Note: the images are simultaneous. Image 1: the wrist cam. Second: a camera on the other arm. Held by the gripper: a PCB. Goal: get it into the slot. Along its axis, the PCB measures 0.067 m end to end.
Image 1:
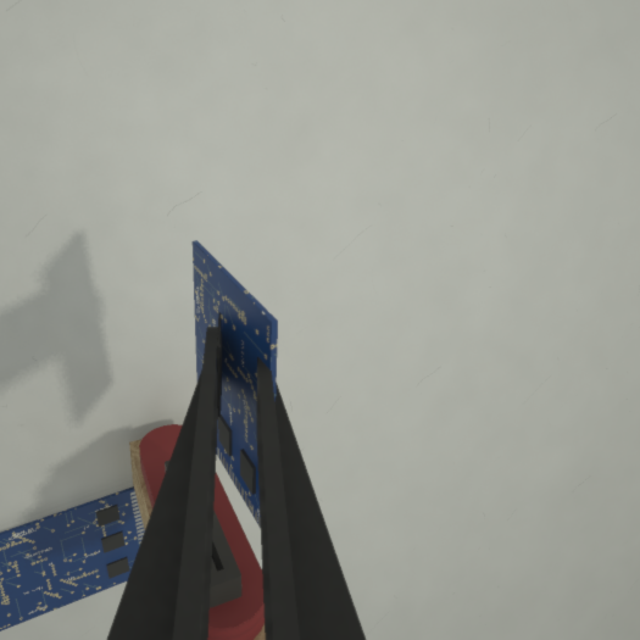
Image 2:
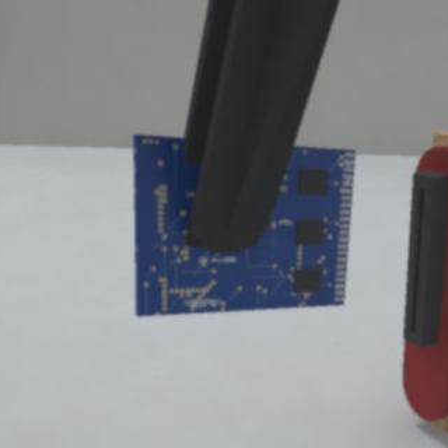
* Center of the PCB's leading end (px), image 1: (230, 473)
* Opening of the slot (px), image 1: (198, 511)
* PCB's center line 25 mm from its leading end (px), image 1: (230, 406)
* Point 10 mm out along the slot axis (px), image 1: (196, 484)
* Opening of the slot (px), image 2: (417, 264)
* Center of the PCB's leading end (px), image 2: (348, 229)
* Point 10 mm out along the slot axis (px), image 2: (391, 269)
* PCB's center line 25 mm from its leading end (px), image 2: (276, 229)
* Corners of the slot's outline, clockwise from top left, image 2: (420, 188), (424, 189), (414, 333), (410, 331)
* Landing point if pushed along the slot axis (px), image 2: (404, 221)
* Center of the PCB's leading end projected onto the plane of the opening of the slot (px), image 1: (233, 531)
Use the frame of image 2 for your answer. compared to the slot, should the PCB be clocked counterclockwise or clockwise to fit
clockwise
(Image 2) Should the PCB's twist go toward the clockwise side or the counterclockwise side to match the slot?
clockwise
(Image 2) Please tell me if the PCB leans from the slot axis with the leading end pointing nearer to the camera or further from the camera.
Further
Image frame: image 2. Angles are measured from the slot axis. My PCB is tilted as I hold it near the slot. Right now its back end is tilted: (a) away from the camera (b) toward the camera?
b
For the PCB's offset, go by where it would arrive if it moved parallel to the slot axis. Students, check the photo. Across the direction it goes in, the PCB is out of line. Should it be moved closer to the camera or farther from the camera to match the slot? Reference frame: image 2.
Closer
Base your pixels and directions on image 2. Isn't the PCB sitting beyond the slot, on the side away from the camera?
Yes
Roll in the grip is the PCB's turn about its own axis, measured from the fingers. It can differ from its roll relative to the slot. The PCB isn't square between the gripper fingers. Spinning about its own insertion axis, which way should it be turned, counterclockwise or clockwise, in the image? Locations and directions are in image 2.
clockwise
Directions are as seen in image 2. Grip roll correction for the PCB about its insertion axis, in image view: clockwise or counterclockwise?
clockwise
